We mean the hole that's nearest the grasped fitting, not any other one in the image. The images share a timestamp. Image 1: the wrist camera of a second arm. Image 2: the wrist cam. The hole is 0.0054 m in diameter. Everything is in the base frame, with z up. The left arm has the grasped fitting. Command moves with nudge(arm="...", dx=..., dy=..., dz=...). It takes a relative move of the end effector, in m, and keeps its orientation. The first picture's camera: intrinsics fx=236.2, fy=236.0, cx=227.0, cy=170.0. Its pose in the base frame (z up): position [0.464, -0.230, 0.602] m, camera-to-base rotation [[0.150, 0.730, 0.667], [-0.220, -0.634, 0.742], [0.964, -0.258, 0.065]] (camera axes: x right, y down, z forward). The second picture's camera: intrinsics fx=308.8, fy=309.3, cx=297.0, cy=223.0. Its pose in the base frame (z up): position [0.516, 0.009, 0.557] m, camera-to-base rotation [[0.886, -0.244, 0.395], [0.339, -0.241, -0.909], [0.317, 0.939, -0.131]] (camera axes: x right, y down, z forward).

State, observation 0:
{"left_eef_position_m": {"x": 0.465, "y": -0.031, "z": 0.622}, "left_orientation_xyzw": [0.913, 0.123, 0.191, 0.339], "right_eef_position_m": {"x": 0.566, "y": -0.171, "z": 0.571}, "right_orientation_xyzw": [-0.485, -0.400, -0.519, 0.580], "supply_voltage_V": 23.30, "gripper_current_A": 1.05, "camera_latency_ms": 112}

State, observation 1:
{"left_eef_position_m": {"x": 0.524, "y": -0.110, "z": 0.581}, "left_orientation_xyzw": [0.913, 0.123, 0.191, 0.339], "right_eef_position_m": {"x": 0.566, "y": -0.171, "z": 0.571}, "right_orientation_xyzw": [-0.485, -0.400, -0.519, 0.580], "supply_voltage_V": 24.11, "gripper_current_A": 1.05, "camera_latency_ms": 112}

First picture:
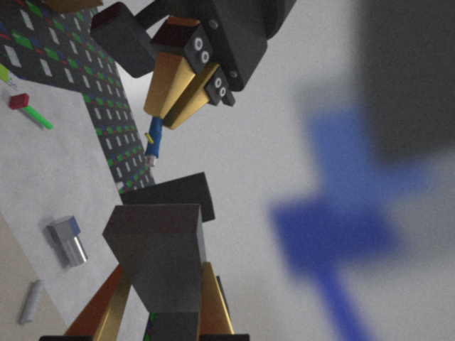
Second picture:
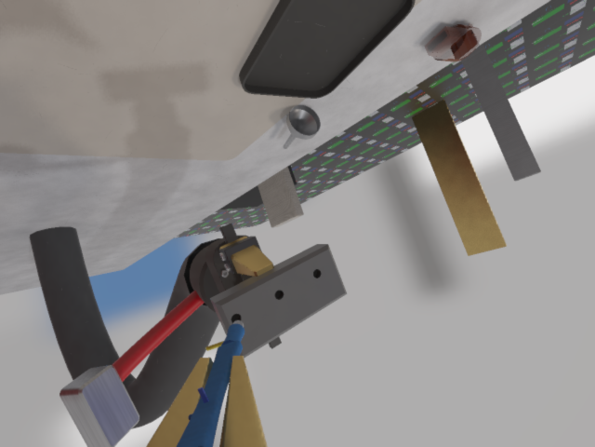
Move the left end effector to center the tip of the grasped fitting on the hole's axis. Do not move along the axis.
nudge(arm="left", dx=0.005, dy=-0.001, dz=0.005)
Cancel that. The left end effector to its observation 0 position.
nudge(arm="left", dx=-0.059, dy=0.079, dz=0.041)
